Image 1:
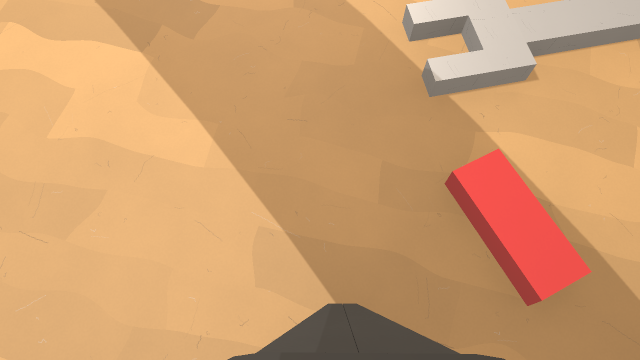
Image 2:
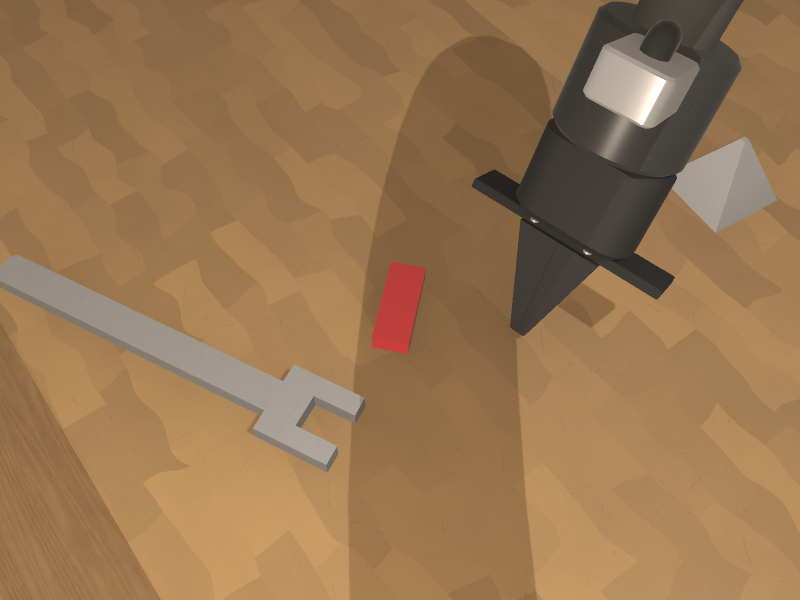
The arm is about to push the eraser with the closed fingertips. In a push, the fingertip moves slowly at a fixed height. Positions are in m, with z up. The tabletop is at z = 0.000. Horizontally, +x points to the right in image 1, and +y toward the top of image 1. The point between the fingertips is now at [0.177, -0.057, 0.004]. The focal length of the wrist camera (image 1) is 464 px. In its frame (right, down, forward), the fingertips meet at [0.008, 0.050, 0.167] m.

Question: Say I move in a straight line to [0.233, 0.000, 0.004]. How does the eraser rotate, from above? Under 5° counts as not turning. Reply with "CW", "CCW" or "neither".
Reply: CW
